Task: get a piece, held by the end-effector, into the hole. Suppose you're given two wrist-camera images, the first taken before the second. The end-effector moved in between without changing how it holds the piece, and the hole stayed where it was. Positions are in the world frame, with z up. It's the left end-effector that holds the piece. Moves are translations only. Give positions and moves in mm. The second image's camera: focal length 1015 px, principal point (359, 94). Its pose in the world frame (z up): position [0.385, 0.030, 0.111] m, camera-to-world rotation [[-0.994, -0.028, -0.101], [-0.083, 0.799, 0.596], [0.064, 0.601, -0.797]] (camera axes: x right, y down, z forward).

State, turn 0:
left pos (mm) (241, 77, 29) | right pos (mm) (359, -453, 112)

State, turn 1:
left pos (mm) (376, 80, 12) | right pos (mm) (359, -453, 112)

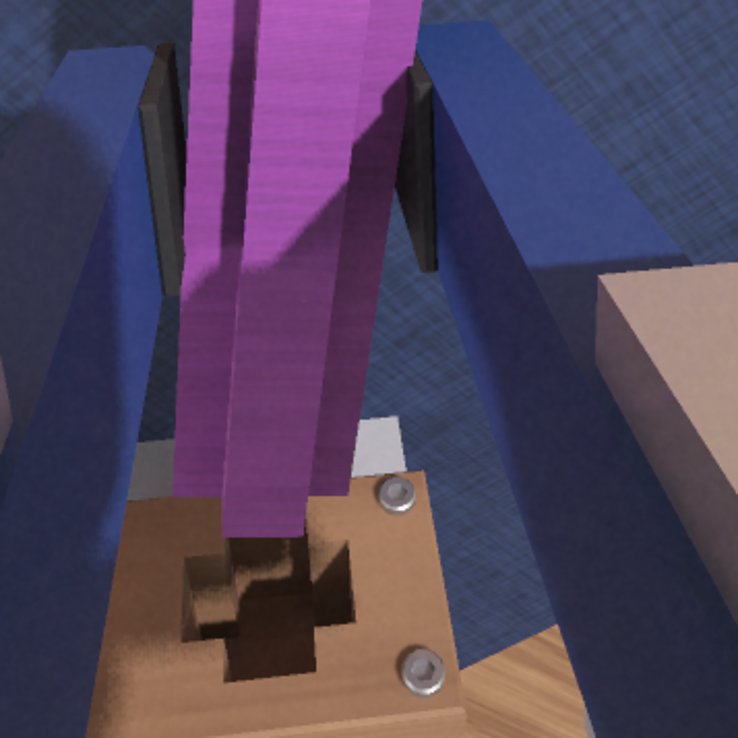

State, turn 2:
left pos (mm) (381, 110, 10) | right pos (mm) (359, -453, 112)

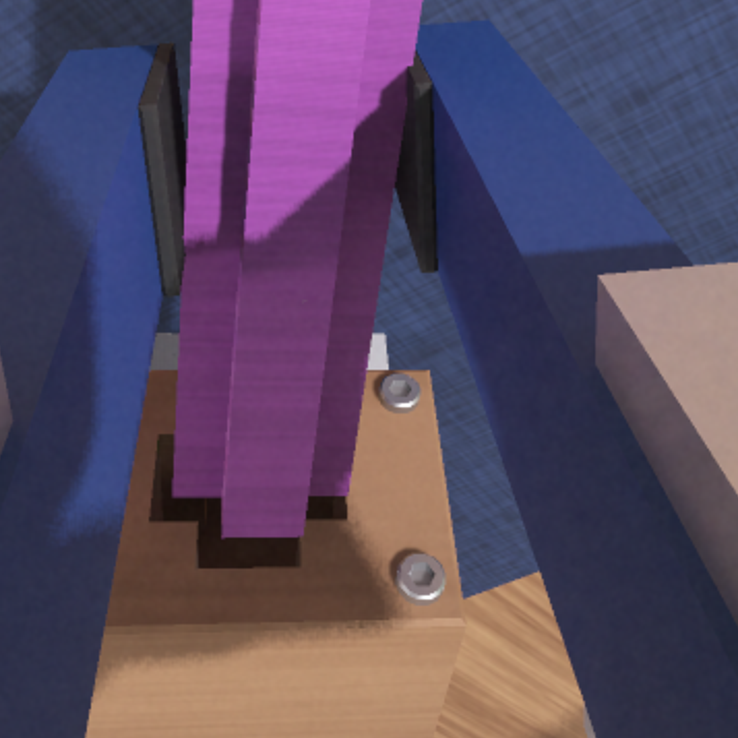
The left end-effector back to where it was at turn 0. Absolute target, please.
(241, 77, 29)
